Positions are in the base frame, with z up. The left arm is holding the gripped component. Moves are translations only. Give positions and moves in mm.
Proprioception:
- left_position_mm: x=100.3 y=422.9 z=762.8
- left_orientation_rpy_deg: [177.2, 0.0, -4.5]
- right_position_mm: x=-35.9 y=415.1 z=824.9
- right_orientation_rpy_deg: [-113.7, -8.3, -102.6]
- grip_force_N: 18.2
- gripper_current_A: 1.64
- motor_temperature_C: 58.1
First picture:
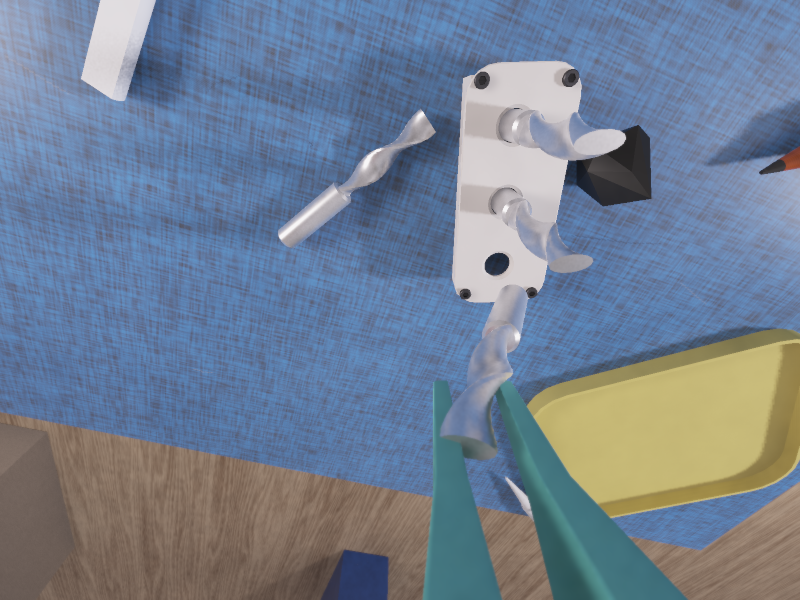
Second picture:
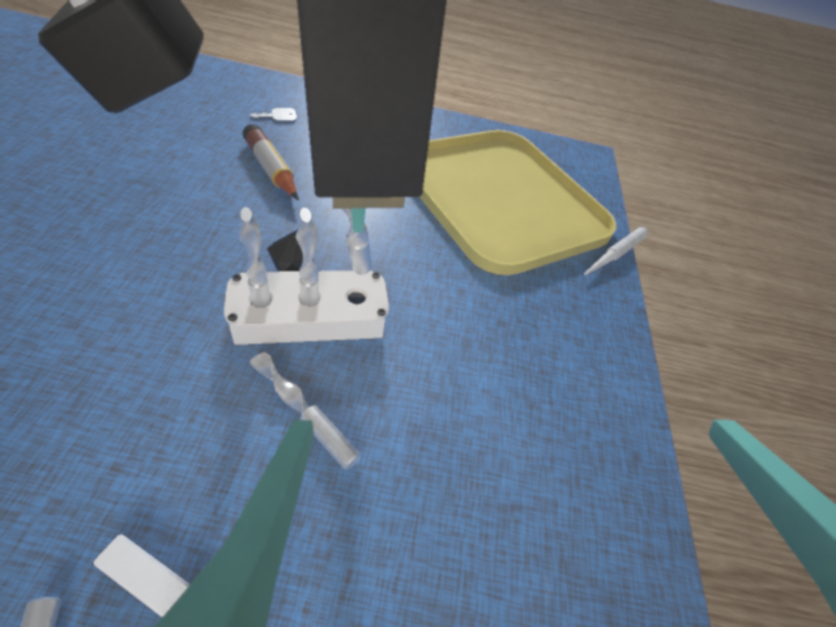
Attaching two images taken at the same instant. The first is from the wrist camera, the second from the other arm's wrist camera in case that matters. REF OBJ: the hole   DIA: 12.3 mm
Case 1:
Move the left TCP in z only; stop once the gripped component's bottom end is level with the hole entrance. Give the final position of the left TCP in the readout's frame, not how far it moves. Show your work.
Now at x=100.3 y=422.9 z=762.8
Move by x=0.0 y=0.0 z=-26.8
x: 100.3 + 0.0 = 100.3
y: 422.9 + 0.0 = 422.9
z: 762.8 - 26.8 = 736.0
Final answer: x=100.3 y=422.9 z=736.0
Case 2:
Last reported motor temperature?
58.1 C
